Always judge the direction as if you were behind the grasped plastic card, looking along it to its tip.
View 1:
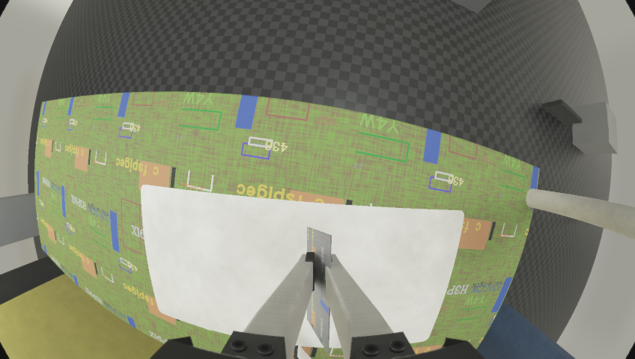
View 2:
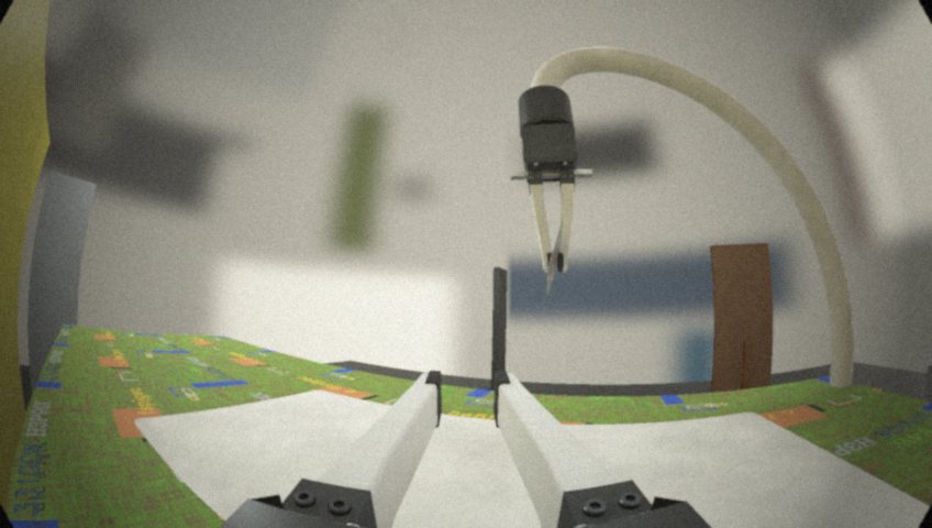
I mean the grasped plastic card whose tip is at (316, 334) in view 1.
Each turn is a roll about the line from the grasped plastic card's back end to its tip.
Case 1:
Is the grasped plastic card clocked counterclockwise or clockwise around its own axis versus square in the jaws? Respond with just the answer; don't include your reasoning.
counterclockwise

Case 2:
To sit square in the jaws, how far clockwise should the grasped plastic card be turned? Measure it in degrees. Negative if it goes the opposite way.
17.6
